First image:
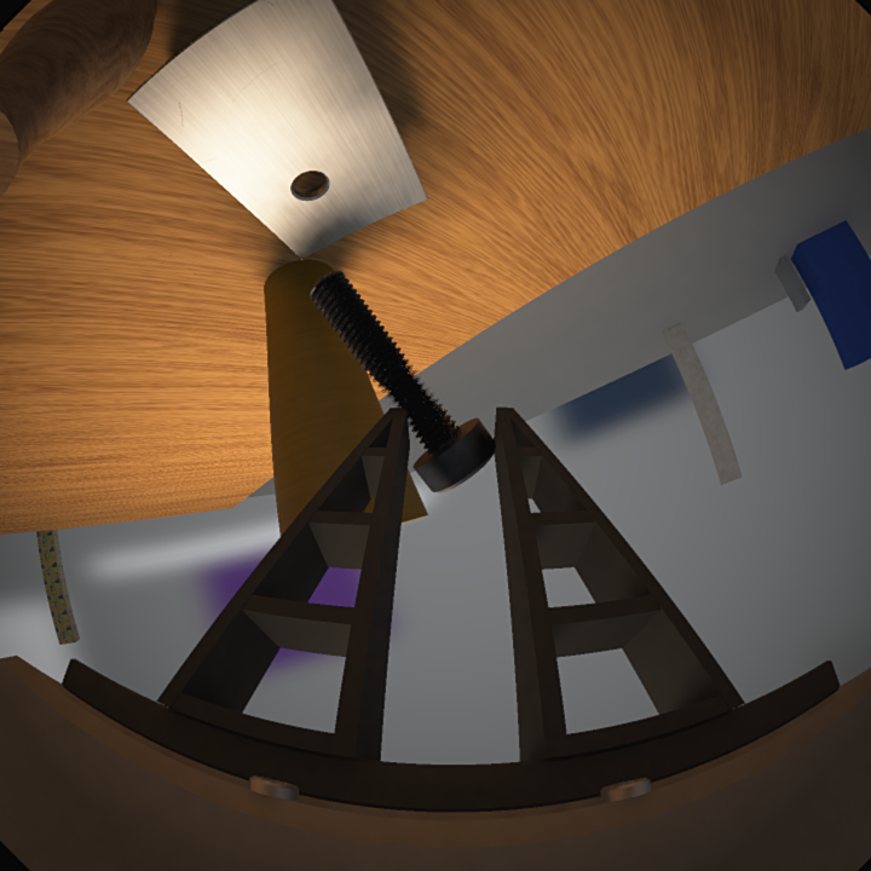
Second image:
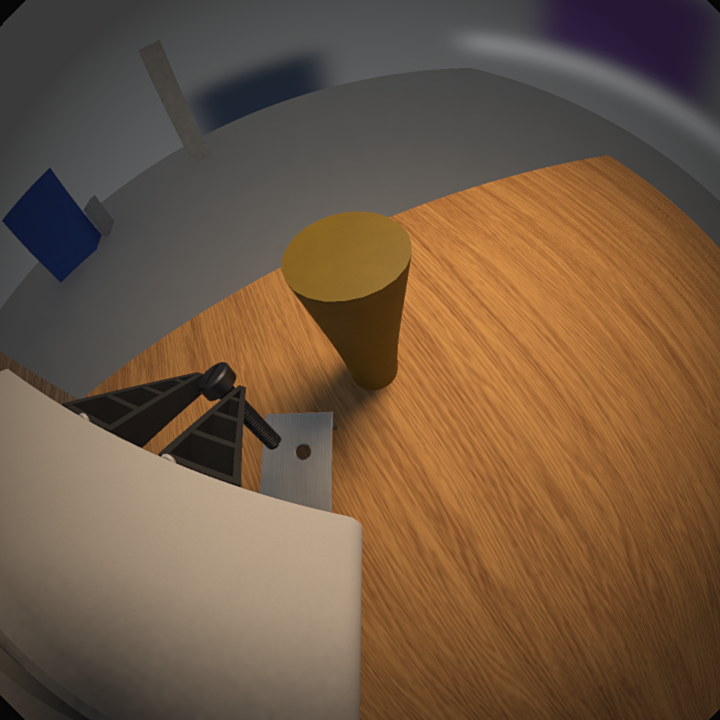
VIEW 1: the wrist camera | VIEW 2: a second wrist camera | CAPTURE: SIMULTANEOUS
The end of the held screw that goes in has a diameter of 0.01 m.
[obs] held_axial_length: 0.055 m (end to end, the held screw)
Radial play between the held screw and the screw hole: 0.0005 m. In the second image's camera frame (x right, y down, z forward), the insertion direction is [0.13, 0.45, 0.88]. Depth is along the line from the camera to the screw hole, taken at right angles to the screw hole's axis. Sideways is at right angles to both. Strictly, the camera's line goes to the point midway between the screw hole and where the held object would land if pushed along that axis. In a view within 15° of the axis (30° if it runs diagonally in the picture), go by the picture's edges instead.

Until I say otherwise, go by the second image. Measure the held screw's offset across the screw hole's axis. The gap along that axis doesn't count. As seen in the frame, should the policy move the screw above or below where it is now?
Above
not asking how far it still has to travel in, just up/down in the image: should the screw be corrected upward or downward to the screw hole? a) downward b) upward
b
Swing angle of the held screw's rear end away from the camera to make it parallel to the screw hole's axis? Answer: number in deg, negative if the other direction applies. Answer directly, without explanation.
-25
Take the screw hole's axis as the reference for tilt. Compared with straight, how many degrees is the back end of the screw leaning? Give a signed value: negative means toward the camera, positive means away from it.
+25°
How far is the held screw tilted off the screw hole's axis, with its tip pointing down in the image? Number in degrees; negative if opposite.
12
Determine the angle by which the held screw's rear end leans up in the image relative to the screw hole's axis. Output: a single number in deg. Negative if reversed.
12
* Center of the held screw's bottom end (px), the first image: (325, 283)
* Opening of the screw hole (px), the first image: (310, 186)
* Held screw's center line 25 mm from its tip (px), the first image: (387, 365)
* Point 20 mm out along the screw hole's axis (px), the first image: (316, 225)
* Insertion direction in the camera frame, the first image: [-0.30, -0.93, 0.20]
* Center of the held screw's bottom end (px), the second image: (274, 443)
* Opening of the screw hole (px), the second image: (302, 451)
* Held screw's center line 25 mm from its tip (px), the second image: (247, 415)
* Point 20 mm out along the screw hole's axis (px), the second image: (292, 445)
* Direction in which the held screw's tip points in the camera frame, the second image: [0.38, 0.72, 0.58]
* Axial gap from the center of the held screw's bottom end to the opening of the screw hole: 46 mm
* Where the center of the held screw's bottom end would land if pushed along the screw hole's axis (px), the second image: (300, 457)
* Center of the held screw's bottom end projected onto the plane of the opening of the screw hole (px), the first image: (307, 176)
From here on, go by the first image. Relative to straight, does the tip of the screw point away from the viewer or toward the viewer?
toward
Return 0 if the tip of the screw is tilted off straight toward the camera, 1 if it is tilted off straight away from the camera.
0
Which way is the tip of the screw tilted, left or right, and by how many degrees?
Left, 23 degrees
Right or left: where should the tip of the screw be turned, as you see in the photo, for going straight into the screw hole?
right
